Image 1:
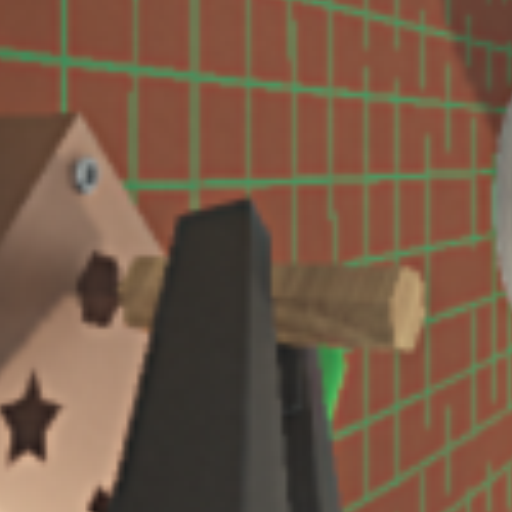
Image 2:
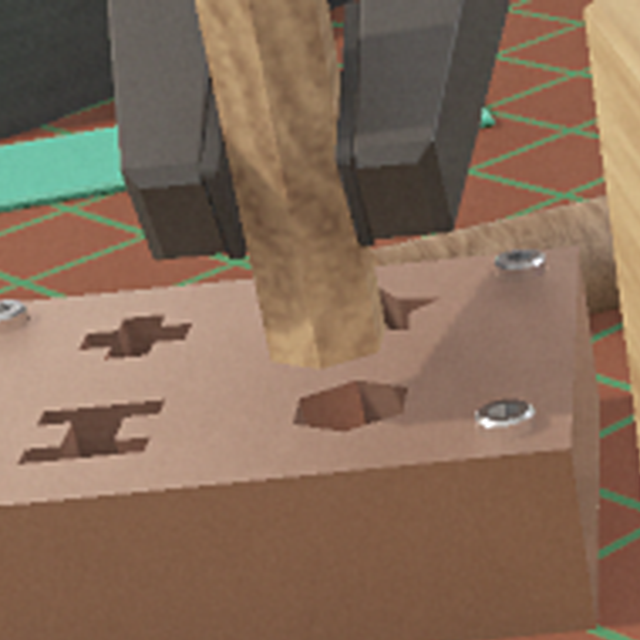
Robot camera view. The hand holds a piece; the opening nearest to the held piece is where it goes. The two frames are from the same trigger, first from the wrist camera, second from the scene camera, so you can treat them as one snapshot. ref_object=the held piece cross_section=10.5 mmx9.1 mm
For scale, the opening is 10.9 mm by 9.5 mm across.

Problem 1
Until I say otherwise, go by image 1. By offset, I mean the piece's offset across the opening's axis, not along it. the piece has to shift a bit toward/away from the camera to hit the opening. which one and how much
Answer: toward, 1 mm
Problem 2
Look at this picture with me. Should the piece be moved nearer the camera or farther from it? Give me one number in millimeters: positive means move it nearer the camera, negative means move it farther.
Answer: +1 mm
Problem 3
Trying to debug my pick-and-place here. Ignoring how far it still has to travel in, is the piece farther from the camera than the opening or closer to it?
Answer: Farther
